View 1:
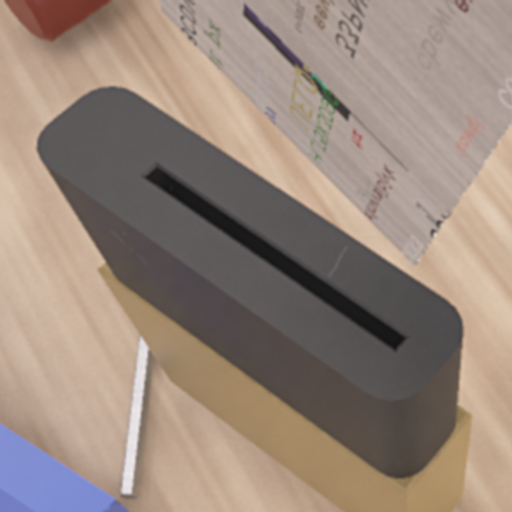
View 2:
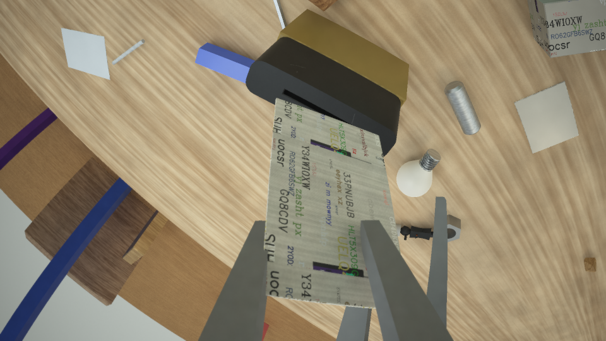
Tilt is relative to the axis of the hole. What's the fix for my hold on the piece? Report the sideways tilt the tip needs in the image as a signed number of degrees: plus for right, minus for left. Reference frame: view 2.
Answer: 18.8°
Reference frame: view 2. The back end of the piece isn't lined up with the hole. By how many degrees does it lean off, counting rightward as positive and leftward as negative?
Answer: +18.8°
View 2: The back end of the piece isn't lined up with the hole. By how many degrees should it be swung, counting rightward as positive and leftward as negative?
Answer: -18.8°
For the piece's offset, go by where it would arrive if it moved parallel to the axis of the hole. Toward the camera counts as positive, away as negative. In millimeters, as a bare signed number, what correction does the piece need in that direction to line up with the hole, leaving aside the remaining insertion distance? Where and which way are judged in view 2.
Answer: -11
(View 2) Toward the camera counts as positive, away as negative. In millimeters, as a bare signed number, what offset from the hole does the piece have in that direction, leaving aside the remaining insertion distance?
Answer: 11
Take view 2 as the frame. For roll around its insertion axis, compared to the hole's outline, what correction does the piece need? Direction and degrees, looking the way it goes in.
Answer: Counterclockwise 3.9°
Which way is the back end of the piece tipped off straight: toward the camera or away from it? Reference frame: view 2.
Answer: The back end is tipped away from the camera.
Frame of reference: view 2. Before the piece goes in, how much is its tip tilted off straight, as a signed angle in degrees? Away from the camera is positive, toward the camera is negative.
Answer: -3.8°
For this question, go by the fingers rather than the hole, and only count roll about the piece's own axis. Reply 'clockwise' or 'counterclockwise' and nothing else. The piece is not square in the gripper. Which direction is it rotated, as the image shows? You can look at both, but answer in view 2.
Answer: clockwise
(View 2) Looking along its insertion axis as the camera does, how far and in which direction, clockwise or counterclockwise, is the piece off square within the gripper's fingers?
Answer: It's 25.2° clockwise off square in the fingers.
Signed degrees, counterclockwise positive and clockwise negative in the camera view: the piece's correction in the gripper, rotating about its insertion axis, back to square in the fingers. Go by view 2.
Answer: 25.2°
